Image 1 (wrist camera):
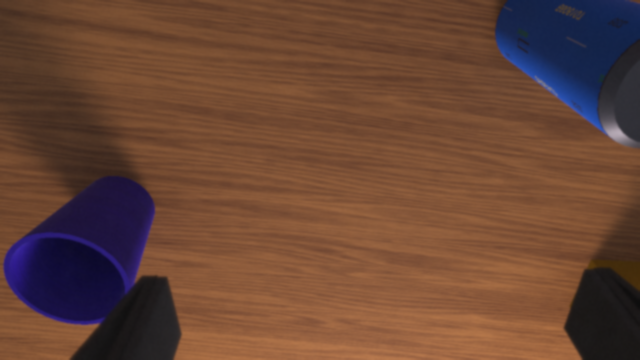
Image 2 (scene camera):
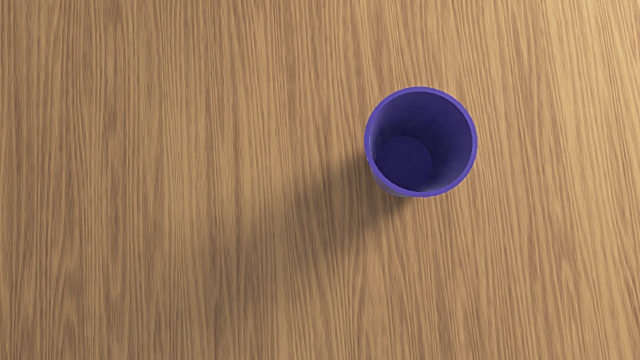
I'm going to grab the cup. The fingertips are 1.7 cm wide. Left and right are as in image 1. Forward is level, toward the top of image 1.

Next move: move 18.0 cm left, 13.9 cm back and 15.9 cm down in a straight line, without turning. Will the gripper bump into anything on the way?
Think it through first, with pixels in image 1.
Path of the gripper's tip: (373, 302) to (67, 279)
Height above the table: 23.5 cm to 7.5 cm
After 25.6 cm, a finger hits the cup at (10, 283).
Answer: Yes
